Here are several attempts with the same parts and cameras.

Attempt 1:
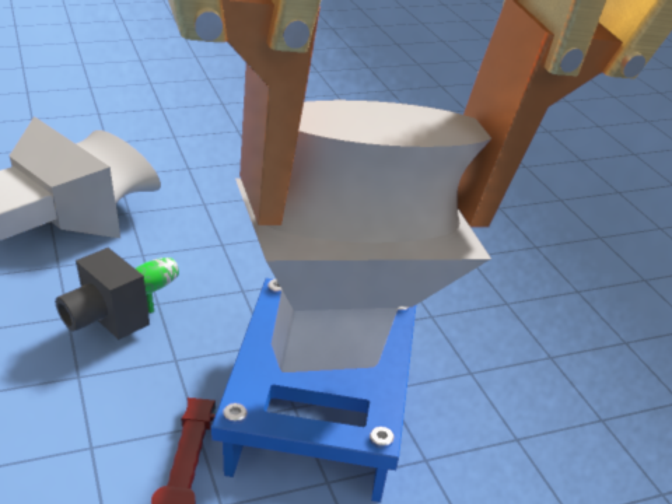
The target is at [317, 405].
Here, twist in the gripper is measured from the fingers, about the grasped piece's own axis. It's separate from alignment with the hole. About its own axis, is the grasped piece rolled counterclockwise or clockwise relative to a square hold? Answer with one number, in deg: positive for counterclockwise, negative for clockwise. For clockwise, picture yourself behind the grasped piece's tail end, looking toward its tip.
0
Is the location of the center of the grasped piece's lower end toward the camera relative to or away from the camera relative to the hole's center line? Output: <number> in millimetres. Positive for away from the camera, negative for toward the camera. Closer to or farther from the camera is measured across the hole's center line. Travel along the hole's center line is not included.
7.6
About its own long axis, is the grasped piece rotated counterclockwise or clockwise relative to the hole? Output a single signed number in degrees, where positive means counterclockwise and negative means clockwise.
25
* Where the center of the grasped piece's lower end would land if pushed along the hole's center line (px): [321, 387]
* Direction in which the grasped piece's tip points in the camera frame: [-0.19, 0.65, 0.74]

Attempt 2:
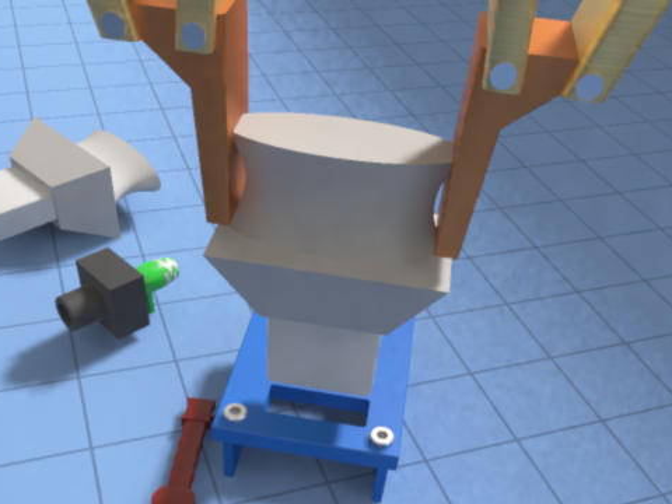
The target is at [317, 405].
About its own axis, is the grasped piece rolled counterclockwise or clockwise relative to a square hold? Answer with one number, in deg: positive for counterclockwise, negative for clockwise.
0
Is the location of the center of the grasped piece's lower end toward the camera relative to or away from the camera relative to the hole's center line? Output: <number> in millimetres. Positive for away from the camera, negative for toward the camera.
2.2
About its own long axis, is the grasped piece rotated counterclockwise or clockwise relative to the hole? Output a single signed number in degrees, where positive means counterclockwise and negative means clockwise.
0
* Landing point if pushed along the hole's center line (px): [318, 400]
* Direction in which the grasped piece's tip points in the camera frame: [-0.06, 0.68, 0.73]

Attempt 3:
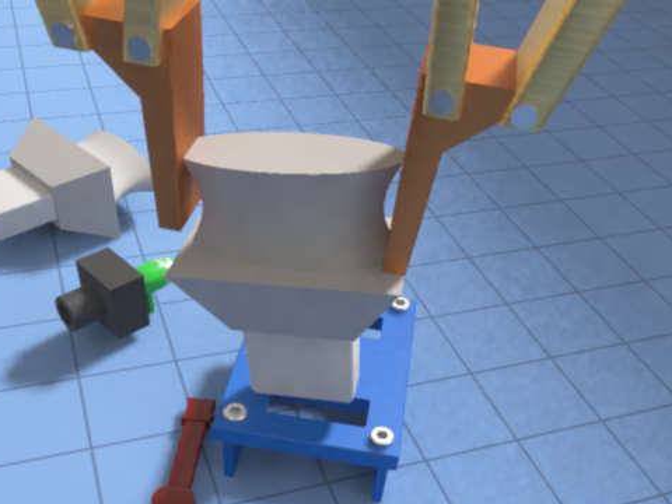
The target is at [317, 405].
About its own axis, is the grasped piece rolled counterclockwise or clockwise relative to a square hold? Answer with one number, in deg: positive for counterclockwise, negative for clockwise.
0
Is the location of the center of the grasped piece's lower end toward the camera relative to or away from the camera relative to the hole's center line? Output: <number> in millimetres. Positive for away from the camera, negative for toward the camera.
2.8
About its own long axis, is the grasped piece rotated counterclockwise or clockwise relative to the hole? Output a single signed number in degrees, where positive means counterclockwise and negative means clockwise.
-3
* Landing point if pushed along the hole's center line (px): [304, 397]
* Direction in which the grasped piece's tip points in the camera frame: [0.05, 0.69, 0.72]

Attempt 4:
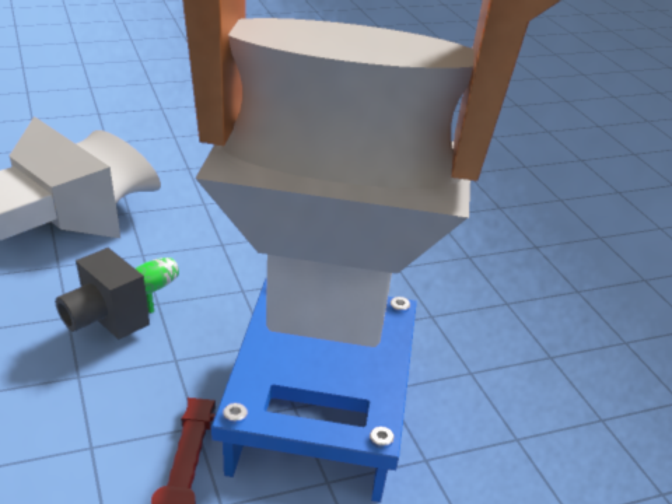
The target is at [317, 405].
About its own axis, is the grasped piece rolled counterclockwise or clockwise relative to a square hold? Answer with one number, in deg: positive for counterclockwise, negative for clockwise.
0
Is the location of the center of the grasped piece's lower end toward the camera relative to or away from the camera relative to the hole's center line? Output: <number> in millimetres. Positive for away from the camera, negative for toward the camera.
0.0
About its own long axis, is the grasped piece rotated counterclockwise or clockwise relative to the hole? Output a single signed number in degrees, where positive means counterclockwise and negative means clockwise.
0
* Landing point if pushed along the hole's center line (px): [317, 405]
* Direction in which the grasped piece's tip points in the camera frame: [-0.06, 0.68, 0.73]

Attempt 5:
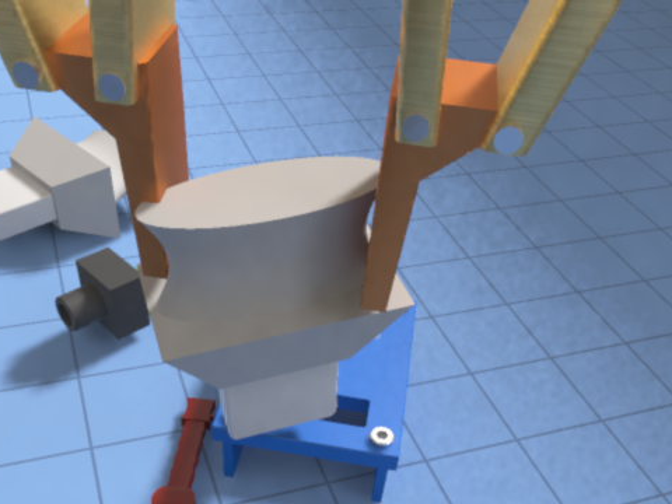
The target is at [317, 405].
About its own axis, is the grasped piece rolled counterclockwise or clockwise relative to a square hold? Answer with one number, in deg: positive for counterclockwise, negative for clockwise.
28
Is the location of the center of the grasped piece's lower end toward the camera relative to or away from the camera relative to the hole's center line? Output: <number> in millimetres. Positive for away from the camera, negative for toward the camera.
-10.8
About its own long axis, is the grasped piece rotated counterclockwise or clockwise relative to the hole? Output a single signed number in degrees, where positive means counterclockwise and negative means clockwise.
28
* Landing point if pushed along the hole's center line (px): [278, 430]
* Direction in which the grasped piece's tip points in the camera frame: [0.00, 0.61, 0.79]

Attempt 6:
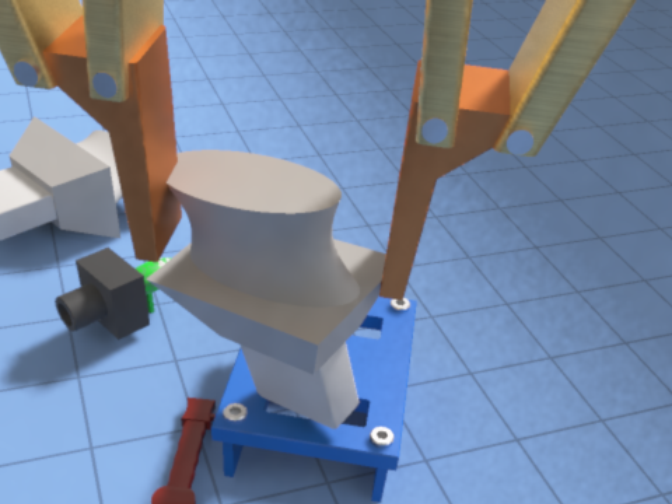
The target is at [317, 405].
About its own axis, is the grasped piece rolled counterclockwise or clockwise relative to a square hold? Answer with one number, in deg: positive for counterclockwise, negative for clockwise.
-29
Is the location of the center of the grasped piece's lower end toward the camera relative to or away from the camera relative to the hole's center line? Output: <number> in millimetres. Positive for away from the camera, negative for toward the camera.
-2.1
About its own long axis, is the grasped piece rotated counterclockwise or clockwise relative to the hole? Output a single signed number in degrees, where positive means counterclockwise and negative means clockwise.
-29
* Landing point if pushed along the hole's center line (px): [306, 409]
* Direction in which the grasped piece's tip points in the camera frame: [0.20, 0.65, 0.73]

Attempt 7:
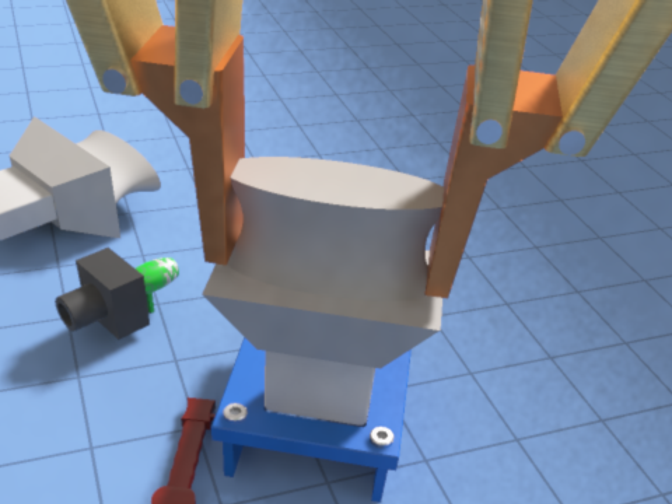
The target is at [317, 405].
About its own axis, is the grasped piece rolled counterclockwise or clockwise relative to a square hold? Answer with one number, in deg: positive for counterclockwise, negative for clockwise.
0
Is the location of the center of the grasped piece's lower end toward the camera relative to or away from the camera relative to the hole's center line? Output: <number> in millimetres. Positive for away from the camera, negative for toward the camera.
0.0
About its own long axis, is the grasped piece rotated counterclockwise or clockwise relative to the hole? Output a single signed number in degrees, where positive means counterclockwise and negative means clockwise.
0
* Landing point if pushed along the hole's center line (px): [317, 405]
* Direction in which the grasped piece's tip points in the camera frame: [-0.06, 0.68, 0.73]

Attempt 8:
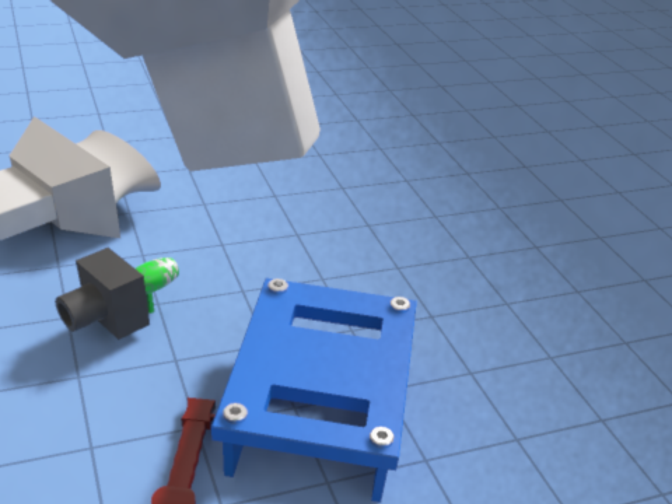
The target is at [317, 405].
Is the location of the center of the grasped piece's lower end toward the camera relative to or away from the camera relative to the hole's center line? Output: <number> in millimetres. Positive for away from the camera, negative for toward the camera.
3.5
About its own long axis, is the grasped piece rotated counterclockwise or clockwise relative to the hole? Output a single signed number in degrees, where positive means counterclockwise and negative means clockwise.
-10
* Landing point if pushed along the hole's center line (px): [252, 393]
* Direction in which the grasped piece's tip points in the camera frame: [0.26, 0.73, 0.64]
